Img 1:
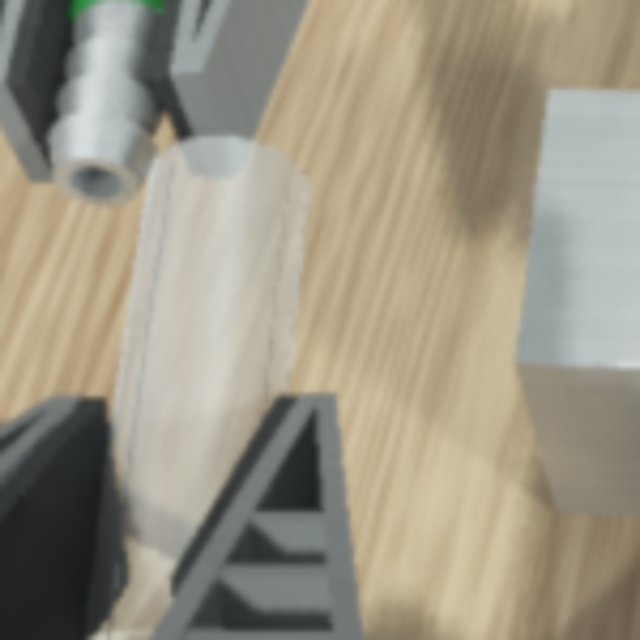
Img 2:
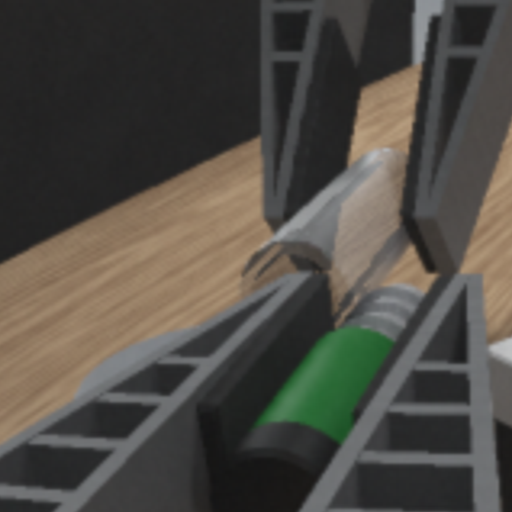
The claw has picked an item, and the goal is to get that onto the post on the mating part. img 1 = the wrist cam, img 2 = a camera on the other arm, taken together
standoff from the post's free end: 1 mm
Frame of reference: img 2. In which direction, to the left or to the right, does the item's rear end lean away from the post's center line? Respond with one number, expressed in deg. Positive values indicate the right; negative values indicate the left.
0.0
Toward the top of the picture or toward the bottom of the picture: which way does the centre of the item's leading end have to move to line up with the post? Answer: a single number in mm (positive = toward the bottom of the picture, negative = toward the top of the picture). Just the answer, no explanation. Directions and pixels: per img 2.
2
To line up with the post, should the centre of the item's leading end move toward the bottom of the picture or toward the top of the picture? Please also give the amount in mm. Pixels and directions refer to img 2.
2 mm down
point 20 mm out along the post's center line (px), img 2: (438, 263)
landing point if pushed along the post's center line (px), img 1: (231, 168)
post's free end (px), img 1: (96, 182)
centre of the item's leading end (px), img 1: (229, 180)
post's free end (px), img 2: (403, 317)
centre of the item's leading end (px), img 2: (295, 299)
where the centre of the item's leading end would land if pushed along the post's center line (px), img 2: (292, 302)
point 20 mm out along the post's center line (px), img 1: (64, 367)
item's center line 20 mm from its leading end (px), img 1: (204, 370)
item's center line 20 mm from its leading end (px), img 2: (341, 247)
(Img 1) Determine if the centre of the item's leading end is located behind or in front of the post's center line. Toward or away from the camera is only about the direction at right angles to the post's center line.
in front
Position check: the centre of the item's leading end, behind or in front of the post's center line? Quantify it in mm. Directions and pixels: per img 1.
6 mm in front
